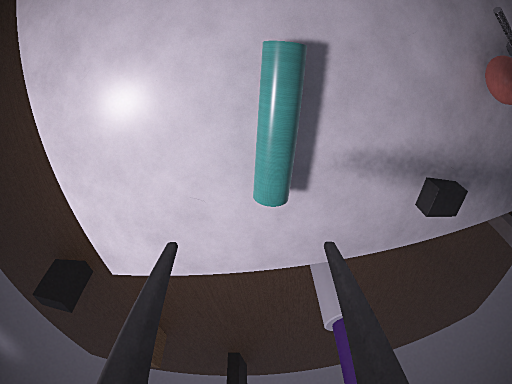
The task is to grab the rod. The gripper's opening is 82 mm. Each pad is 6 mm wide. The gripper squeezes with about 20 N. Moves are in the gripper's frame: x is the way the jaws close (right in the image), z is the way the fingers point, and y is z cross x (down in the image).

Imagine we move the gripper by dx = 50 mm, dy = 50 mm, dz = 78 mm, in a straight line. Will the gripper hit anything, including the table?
No.

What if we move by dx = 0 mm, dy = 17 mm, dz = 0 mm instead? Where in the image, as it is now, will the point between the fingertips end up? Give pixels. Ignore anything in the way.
(251, 266)

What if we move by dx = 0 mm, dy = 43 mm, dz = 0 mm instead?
(251, 291)

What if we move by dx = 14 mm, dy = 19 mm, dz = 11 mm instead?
(273, 256)
